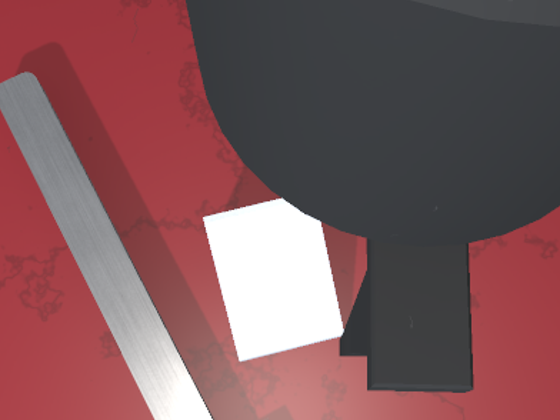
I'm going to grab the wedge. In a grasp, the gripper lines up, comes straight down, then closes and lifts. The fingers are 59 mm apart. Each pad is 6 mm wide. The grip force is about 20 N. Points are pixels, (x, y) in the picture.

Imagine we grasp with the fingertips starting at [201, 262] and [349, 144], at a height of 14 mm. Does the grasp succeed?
No
